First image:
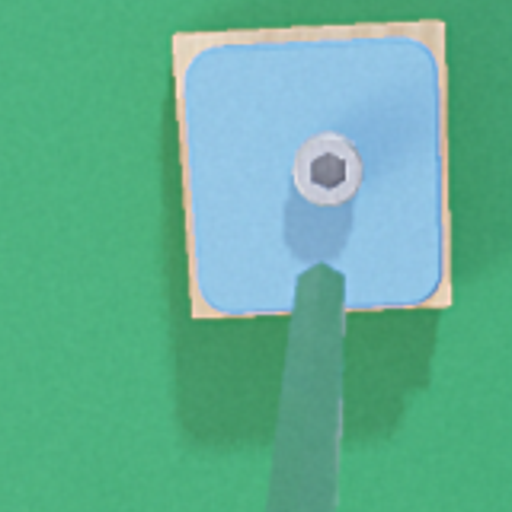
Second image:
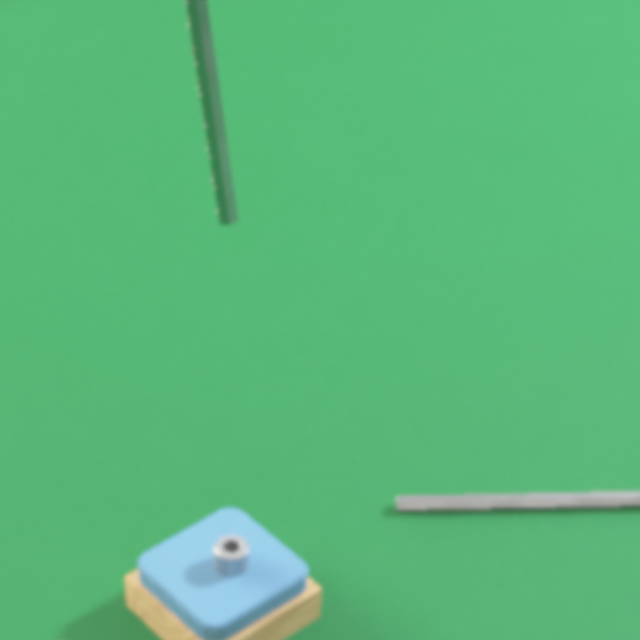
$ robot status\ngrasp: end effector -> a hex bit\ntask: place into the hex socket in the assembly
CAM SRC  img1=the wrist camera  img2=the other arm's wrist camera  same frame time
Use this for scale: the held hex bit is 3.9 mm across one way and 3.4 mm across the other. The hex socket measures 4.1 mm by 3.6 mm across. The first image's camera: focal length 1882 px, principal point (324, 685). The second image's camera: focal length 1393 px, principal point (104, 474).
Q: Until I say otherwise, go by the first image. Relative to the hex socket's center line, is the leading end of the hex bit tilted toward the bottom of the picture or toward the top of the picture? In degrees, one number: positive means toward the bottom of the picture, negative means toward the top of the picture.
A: -7
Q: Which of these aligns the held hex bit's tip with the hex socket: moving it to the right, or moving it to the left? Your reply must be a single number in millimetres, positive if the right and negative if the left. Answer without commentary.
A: 2.2
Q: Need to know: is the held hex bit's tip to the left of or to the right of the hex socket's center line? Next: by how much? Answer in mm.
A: left, 2.2 mm
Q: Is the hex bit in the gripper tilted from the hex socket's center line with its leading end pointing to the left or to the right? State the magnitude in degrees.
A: right, 3°
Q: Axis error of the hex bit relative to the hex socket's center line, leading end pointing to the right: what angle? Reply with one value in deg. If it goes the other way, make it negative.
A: 3
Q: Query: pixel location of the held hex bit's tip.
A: (321, 288)
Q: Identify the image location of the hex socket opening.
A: (328, 171)
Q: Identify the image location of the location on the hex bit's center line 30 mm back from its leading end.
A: (307, 447)
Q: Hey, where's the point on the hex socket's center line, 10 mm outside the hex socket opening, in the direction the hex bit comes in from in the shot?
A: (330, 181)
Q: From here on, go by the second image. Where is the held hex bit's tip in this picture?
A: (228, 220)
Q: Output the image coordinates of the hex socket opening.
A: (231, 546)
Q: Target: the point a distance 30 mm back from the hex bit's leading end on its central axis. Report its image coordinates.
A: (206, 68)
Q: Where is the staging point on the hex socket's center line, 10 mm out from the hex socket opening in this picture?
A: (231, 512)
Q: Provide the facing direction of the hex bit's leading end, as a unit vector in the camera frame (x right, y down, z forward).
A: [0.18, 0.71, 0.68]
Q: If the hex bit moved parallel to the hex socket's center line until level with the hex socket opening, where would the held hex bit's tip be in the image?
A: (227, 539)
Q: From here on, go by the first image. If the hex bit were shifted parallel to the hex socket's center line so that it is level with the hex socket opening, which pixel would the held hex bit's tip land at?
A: (307, 167)
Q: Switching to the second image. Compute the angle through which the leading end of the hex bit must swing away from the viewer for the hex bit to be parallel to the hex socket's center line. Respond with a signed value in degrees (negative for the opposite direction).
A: -2
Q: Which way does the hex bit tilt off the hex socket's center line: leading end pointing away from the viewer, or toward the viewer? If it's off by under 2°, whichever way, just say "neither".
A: away
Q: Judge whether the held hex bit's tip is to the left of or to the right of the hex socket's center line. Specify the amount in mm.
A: left, 1.0 mm
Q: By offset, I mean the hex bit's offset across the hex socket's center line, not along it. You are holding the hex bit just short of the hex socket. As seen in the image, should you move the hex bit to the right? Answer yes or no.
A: Yes
